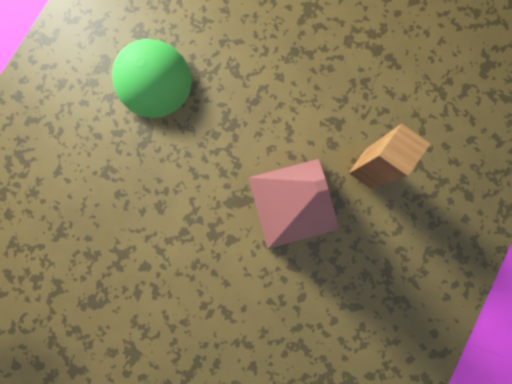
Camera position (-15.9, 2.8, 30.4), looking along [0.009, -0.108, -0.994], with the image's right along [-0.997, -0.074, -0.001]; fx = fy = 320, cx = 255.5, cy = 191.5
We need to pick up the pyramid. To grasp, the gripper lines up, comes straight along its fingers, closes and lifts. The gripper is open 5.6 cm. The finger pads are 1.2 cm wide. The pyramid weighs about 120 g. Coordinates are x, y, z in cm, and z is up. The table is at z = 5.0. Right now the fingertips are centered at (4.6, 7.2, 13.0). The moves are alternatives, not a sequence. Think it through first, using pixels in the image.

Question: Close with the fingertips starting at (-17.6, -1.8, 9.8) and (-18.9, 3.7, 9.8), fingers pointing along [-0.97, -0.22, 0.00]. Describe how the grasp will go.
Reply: Open fingertips: (288, 159) and (302, 244)
Their height above the table: 4.8 cm
Way in: clear.
The fingers overlap it by 1.7 cm from their tips.
Width at the pads: 3.9 cm
Once gripped, the pads press on it about 15° from head-on.
Weight: about 120 g
Center of mass: (298, 200)
The pads can hold that.
Answer: It's held firmly, and lifts cleanly.

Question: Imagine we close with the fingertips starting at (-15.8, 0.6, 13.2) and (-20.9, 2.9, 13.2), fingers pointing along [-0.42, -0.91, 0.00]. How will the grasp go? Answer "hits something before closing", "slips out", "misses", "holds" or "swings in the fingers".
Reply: Open fingertips: (258, 185) and (350, 236)
Their height above the table: 8.2 cm
Way in: clear.
The fingers overlap it by 0.4 cm from their tips.
They meet a corner or a slope.
That's too steep for friction to hold.
Answer: slips out

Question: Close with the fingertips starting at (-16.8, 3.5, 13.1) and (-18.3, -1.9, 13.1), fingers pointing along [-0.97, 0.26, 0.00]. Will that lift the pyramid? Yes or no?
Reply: Open fingertips: (273, 242) and (306, 145)
Their height above the table: 8.1 cm
Way in: clear.
The fingers overlap it by 0.4 cm from their tips.
They meet a corner or a slope.
That's too steep for friction to hold.
Answer: No

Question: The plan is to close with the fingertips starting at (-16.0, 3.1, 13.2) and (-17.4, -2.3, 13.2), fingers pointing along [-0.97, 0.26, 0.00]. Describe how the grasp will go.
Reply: Open fingertips: (257, 232) and (291, 135)
Their height above the table: 8.2 cm
Way in: clear.
Between the pads: nothing. They close 0.5 cm short of it.
Answer: The fingers miss it, and close on air.
